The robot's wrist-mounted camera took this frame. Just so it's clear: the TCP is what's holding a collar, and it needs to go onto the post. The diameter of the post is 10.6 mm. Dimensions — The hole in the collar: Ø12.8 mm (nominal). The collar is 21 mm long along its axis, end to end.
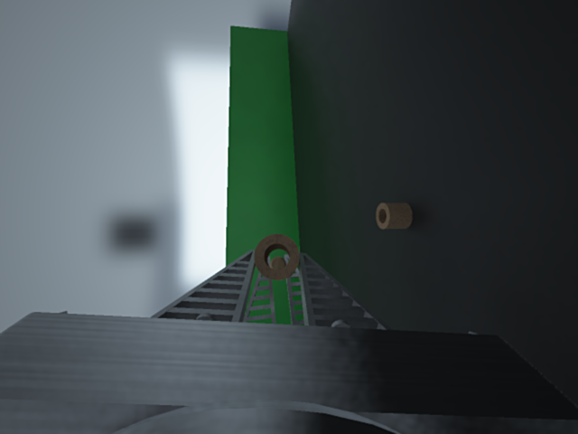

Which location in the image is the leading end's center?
x=278, y=260
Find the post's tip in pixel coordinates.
x=278, y=264
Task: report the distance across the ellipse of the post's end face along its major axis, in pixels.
13
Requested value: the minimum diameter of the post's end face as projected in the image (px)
13
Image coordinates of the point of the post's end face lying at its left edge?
x=271, y=264
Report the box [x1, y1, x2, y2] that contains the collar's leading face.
[259, 240, 298, 280]
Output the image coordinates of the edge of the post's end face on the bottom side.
x=278, y=271
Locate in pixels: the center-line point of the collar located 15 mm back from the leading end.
x=277, y=257
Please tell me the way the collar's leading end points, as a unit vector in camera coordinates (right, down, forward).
[0.00, 0.26, 0.96]
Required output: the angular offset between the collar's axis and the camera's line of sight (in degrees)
6
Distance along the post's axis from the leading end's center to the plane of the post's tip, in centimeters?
Unclear when looking along the axis: about 1.10 to 2.80 cm. A side view would settle it.
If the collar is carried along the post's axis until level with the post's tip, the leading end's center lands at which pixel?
x=278, y=262
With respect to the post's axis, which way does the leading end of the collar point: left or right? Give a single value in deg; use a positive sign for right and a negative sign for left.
3
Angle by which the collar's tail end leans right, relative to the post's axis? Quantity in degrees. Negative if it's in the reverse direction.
-3
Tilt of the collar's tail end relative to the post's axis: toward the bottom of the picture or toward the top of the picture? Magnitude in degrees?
1° up
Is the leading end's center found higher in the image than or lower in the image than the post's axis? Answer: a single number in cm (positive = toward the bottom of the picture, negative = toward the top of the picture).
-0.15
